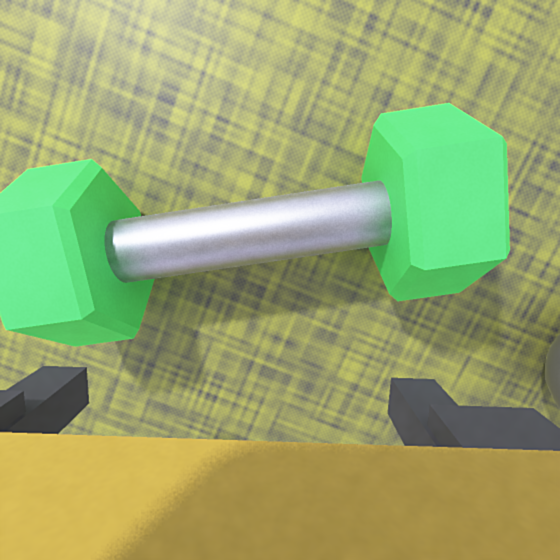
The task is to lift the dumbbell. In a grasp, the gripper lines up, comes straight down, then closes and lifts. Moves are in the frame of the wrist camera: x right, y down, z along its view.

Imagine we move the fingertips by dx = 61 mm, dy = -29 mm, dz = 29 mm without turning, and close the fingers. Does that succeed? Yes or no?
No
